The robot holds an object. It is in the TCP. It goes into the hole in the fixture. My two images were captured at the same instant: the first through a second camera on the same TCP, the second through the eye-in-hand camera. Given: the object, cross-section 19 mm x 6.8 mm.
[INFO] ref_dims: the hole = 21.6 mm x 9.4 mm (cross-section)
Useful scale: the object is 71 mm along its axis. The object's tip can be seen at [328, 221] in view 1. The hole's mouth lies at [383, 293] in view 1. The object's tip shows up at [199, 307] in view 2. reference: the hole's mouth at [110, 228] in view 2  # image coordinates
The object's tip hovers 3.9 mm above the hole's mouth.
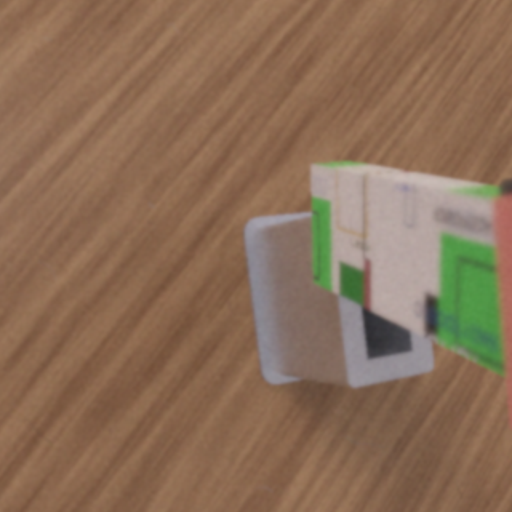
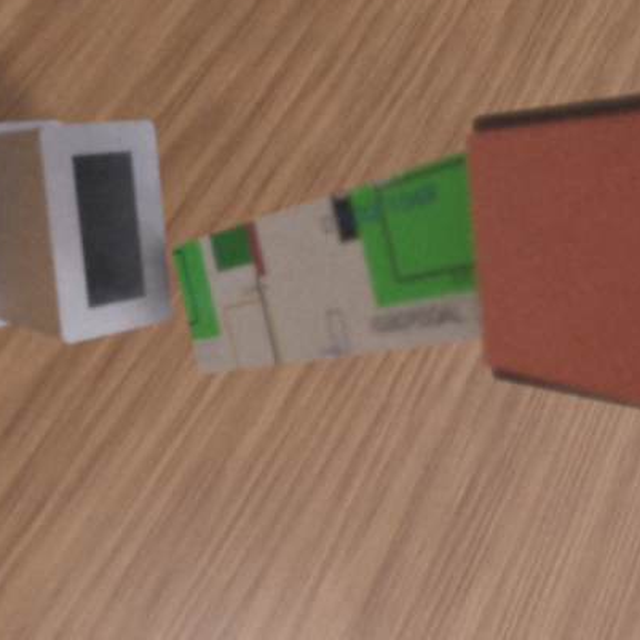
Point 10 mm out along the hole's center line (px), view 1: [416, 292]
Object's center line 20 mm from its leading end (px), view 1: [389, 241]
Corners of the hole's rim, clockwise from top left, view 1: [352, 234], [398, 229], [412, 351], [367, 360]
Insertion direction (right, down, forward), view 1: [-0.46, 0.00, 0.89]
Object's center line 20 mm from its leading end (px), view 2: [286, 287]
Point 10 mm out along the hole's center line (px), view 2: [146, 231]
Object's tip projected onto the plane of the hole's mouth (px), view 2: [184, 304]
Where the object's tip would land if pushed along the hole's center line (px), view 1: [316, 223]

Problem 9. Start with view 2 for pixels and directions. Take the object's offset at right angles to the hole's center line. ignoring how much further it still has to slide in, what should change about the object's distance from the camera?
make it closer

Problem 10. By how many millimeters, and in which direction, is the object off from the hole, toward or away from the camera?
14 mm away from the camera

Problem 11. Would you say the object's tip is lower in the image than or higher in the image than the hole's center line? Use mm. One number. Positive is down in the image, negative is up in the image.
+10

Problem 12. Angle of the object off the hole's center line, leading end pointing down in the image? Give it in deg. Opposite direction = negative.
+14

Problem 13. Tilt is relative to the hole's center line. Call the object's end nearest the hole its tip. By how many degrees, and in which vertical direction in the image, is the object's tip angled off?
14° down

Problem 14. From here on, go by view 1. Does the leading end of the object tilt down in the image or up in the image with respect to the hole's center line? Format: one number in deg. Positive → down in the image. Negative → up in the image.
-13
